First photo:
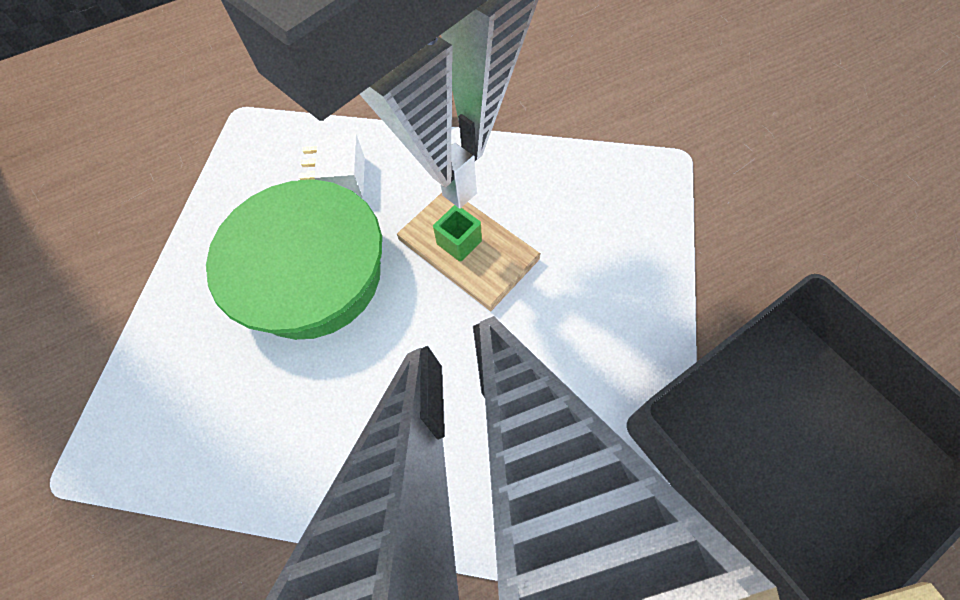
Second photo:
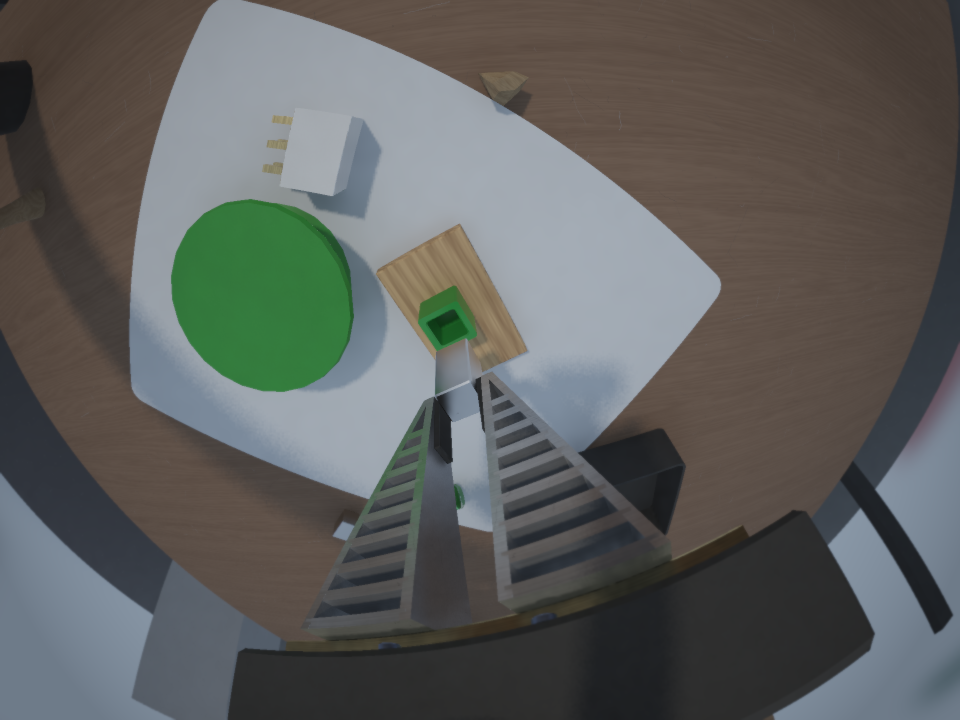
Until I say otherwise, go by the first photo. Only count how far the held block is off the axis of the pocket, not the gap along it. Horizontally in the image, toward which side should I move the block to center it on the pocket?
The left.
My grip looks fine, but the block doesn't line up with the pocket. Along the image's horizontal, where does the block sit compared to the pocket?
To the right of it.
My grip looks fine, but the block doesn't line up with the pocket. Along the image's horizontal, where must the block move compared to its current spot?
To the left of it.
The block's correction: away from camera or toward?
Toward the camera.
